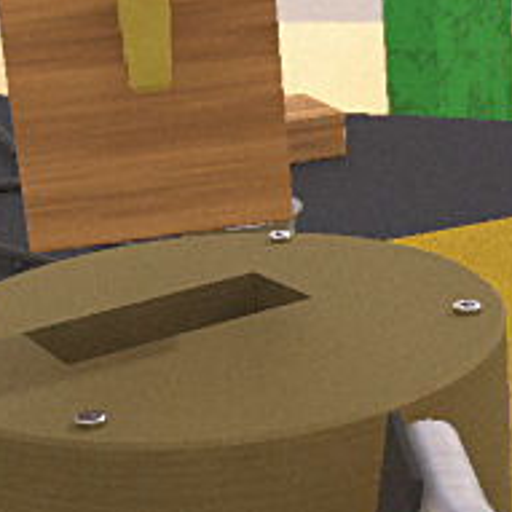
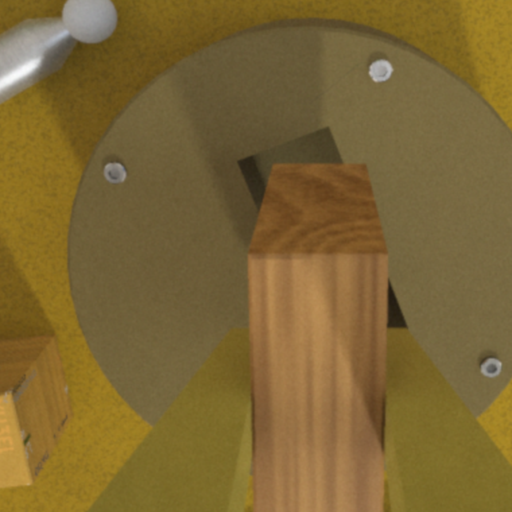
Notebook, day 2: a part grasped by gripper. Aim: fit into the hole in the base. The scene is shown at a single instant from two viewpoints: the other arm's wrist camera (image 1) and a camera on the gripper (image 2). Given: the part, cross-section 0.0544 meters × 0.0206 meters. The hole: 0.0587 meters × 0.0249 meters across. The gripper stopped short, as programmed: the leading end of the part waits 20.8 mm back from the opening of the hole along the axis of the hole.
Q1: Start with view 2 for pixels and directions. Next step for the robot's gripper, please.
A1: Turn the part 21° counterclockwise, as seen from its rear end. Then slide it straight in.
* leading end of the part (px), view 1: (157, 224)
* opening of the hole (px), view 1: (167, 315)
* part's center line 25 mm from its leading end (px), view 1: (144, 108)
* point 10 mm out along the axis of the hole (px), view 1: (163, 271)
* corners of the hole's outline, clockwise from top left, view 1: (21, 332), (253, 271), (313, 297), (67, 365)
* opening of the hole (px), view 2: (324, 247)
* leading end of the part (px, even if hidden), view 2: (319, 277)
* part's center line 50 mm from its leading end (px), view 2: (318, 395)
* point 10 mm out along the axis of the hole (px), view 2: (324, 261)
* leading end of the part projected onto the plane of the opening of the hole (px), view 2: (320, 246)
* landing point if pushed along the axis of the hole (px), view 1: (167, 317)
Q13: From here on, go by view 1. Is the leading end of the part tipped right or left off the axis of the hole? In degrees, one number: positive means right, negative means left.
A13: 0
